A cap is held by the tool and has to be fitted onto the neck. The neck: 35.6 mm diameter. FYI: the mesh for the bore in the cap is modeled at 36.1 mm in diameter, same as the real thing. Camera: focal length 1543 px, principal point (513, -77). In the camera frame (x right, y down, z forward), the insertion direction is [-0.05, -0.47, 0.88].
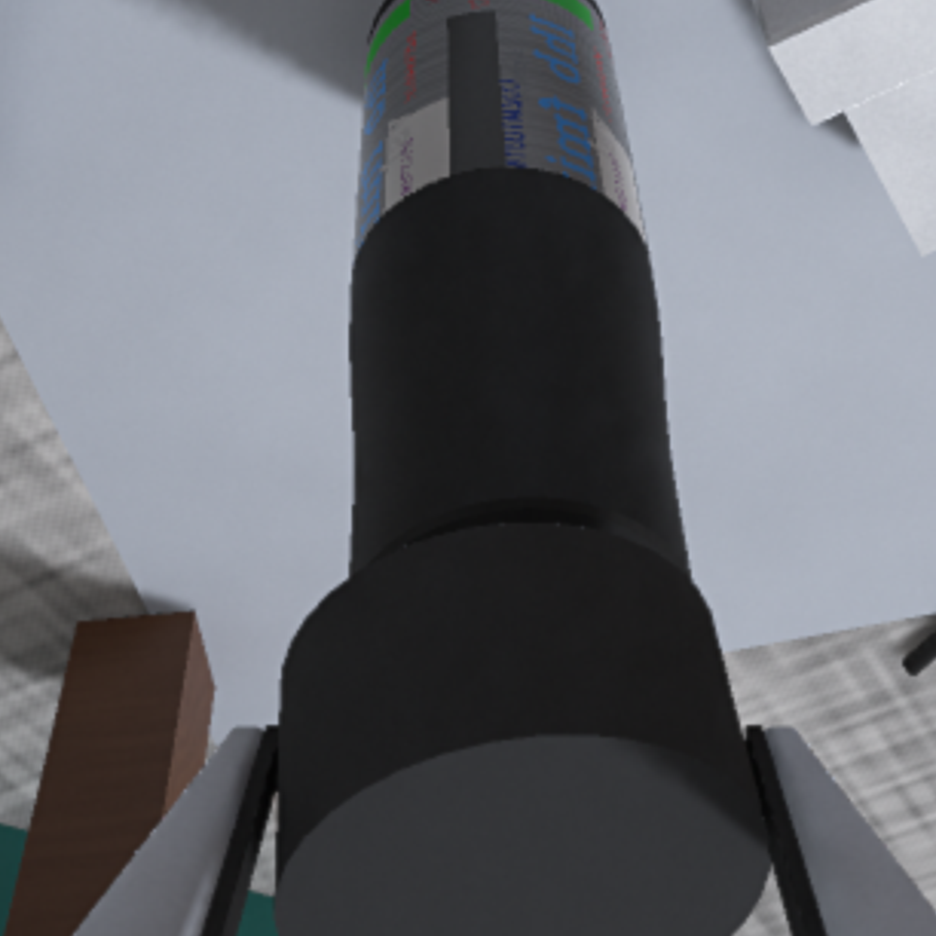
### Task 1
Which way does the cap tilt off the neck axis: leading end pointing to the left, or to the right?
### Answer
Left
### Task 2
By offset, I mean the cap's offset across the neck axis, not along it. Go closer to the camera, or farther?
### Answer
Farther.
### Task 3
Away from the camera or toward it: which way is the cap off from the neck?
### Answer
toward
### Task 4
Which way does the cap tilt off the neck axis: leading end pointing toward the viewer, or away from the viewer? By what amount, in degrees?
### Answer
1° toward
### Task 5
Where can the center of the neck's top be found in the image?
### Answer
(522, 627)
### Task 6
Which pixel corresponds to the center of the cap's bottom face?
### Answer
(501, 672)
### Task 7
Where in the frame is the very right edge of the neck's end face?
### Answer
(689, 616)
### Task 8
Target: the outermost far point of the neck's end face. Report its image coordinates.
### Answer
(527, 733)
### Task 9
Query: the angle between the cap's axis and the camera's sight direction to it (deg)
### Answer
55
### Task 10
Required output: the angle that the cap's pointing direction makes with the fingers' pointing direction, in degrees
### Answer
29
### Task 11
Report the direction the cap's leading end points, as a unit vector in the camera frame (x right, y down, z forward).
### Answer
[-0.11, -0.48, 0.87]
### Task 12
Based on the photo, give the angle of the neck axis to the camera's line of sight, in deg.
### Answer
53
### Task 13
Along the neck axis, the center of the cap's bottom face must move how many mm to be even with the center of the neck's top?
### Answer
12.6 mm
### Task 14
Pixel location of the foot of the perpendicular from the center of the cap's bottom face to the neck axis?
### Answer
(528, 743)
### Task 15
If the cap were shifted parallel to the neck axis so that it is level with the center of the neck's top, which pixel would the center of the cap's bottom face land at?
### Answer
(496, 557)
